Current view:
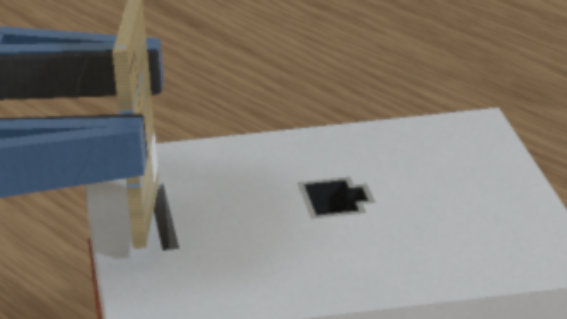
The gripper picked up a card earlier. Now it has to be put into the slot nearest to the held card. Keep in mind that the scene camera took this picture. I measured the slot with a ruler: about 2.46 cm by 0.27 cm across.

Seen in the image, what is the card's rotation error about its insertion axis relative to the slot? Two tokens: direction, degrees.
clockwise 10

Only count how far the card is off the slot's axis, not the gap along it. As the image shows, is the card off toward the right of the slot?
No

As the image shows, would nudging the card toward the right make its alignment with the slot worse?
No

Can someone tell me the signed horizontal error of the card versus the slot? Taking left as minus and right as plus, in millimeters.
-3 mm

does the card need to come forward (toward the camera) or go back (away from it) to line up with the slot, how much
back, 4 mm

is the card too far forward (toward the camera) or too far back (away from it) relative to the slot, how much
too far forward, 4 mm
